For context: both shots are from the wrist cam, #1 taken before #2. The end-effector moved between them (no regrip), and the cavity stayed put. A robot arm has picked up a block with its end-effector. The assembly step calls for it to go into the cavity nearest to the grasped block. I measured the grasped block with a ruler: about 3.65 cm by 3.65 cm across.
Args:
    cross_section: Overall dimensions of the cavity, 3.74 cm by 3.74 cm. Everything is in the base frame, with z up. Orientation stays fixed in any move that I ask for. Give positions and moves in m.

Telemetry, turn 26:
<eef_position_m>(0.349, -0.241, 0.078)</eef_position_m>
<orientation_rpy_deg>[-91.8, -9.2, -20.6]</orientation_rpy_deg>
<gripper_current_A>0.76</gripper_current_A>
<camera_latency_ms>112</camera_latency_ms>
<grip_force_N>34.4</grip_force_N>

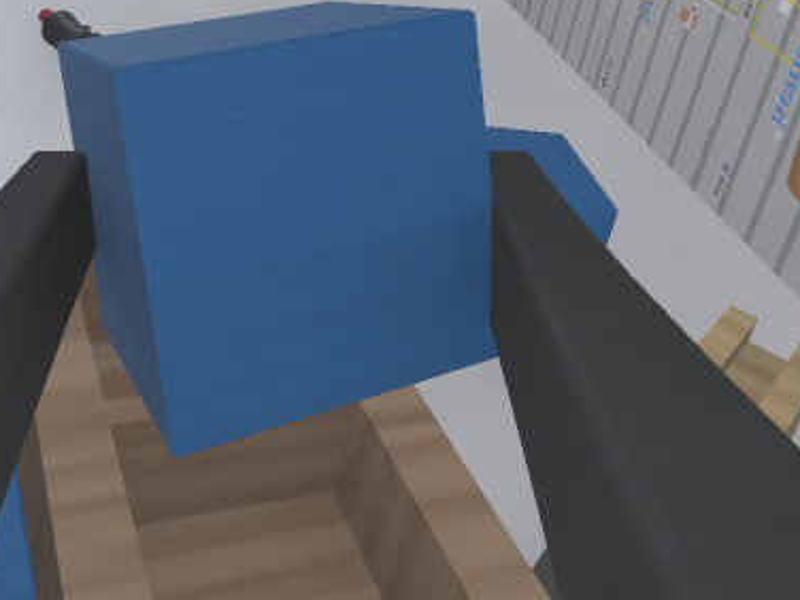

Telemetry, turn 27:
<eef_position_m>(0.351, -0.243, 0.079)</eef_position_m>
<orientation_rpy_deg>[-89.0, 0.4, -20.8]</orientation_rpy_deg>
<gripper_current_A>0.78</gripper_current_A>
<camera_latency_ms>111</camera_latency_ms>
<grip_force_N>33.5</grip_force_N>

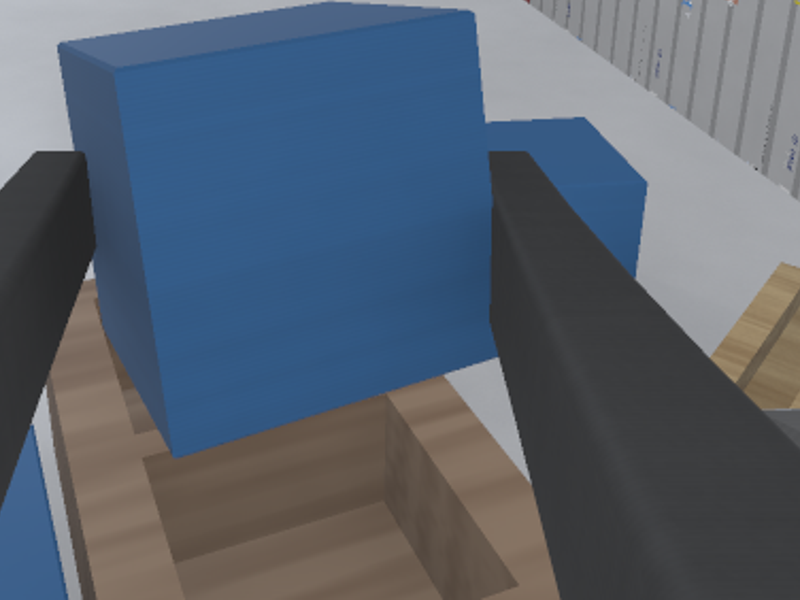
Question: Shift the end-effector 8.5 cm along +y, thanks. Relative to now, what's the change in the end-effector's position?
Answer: (0.000, 0.085, 0.000)
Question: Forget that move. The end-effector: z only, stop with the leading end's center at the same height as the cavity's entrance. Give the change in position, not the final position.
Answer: (0.000, 0.000, -0.028)
